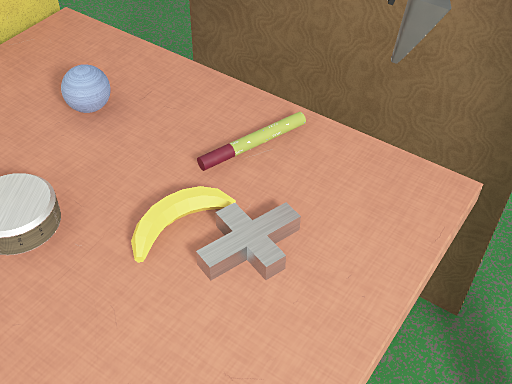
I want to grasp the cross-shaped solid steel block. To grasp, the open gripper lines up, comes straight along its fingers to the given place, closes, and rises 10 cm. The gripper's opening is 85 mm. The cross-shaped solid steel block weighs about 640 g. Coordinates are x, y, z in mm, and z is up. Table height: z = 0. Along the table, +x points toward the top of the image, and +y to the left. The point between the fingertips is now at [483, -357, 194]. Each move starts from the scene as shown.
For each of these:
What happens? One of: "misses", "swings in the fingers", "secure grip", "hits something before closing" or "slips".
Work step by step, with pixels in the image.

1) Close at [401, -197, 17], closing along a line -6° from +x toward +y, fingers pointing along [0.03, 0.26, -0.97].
Open fingertips: [200, 270] and [215, 202]
Their height above the table: 17 mm
Way in: a finger hits the banana at [214, 196].
Answer: hits something before closing

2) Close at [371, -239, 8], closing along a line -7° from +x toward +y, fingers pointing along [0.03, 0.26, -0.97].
Open fingertips: [246, 303] and [257, 232]
Their height above the table: 8 mm
Way in: a finger hits the cross-shaped solid steel block at [262, 223].
Answer: hits something before closing
